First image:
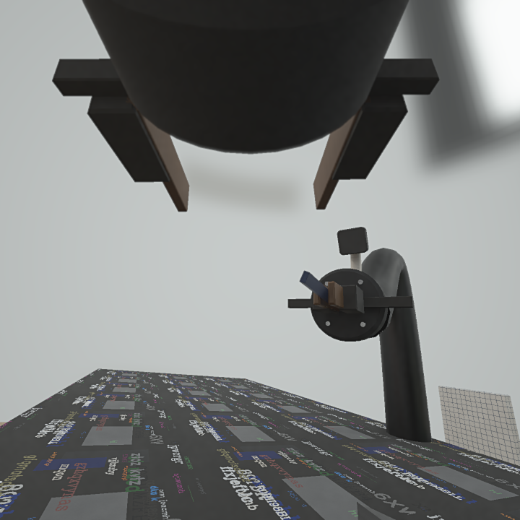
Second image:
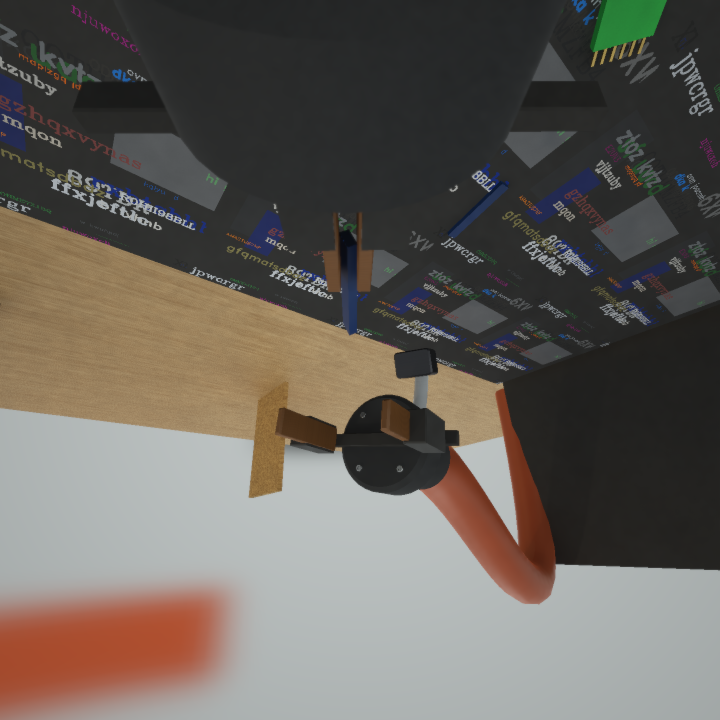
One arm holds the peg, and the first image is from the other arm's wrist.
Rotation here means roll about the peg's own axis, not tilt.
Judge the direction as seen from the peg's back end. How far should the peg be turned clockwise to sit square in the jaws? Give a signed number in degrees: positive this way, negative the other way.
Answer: 23

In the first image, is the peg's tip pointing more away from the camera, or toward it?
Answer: Toward

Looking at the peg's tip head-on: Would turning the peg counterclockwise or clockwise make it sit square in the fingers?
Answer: Counterclockwise
